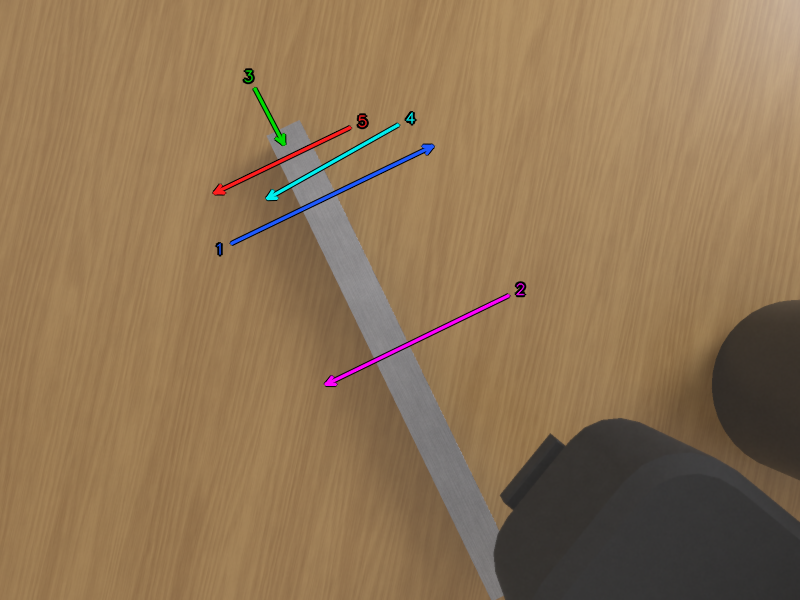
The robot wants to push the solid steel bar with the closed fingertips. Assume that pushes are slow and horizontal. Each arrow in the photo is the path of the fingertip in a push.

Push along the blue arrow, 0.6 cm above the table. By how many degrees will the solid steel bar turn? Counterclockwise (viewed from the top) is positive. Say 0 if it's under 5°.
-31
